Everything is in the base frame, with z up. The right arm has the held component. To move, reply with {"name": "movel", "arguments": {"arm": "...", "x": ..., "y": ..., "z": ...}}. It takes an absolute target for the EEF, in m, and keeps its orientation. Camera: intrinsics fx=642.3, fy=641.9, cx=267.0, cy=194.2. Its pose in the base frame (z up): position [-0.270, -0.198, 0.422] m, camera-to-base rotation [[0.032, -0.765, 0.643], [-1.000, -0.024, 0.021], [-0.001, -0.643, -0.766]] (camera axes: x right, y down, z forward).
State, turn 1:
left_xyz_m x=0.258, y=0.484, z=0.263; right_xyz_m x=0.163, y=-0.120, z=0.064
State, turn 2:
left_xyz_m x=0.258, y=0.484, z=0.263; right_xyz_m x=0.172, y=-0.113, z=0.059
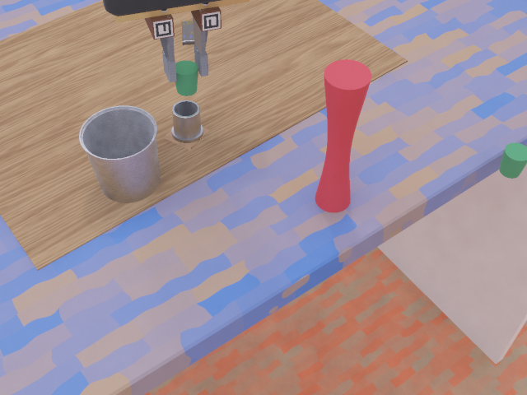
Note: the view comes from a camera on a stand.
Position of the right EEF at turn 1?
x=0.163, y=-0.120, z=0.064
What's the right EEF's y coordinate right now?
-0.113 m
